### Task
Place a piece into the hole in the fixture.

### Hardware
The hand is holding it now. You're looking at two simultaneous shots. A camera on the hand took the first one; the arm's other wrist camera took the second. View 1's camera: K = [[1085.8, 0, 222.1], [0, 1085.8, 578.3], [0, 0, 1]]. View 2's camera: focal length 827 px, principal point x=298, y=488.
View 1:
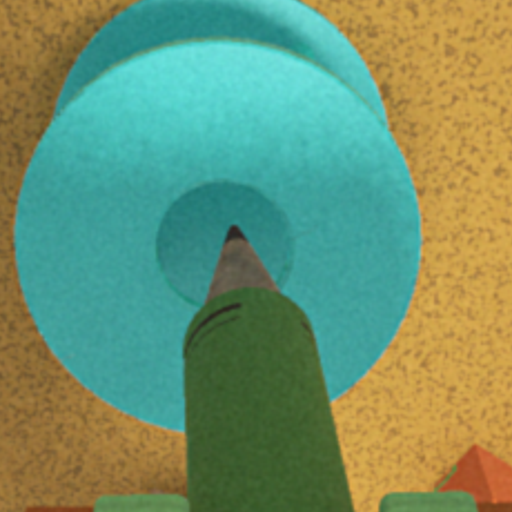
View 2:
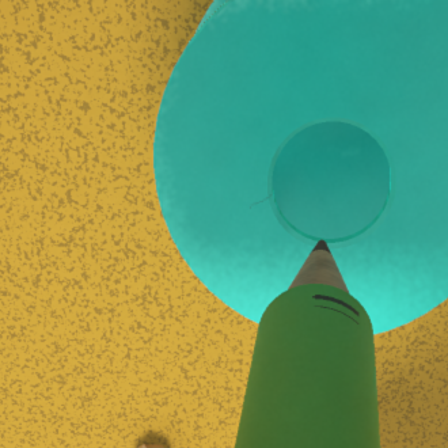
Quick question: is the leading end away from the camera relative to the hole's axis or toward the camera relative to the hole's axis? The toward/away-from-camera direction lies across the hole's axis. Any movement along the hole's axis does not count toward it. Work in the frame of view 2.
Away
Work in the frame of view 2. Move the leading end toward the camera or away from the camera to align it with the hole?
Toward
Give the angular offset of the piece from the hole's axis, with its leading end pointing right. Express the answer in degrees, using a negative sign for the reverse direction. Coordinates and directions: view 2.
+3
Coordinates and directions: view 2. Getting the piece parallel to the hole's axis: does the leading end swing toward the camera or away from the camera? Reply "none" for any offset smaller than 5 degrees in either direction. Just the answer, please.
none
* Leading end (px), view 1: x=234, y=229
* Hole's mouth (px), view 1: x=222, y=251
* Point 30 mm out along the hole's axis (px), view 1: x=221, y=331
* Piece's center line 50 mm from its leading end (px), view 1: x=254, y=390
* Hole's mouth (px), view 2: x=331, y=186
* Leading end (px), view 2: x=321, y=244
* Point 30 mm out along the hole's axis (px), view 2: x=337, y=245
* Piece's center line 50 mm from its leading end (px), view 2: x=313, y=372
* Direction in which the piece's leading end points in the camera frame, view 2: [0.05, -0.59, 0.80]
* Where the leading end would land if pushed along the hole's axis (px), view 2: x=320, y=225
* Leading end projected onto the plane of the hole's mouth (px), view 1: x=233, y=207
